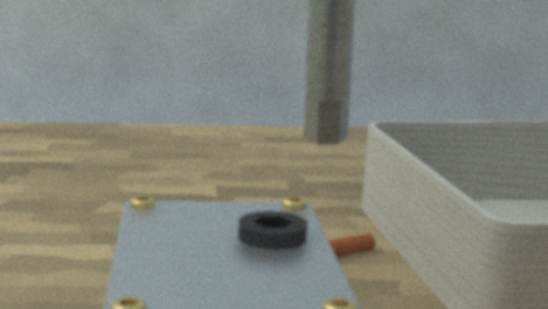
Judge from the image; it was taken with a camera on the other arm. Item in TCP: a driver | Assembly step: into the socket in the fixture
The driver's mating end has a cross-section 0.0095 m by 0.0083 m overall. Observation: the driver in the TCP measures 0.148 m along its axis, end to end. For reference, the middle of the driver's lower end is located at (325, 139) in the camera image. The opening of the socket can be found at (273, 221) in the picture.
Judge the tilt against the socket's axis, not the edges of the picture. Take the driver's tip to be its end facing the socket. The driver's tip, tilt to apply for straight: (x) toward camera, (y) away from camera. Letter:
x
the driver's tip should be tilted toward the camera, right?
yes
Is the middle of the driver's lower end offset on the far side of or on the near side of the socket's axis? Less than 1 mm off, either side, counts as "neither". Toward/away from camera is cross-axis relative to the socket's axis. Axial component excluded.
near side
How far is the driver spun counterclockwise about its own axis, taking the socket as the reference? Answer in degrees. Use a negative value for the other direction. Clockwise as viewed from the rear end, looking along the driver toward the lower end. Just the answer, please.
-2.6
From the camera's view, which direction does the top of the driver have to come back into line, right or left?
Right
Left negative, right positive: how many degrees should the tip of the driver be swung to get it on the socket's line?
-1.5°
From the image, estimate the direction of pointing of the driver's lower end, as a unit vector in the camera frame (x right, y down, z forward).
[0.03, 0.91, 0.42]
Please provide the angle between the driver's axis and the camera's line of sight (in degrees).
71.3
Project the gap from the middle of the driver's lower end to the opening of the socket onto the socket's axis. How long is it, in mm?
25 mm
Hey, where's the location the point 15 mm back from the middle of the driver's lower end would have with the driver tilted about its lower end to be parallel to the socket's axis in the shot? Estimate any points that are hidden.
(330, 70)
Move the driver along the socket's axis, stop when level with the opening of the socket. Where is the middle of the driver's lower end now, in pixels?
(318, 245)
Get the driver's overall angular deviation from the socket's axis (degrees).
5.7
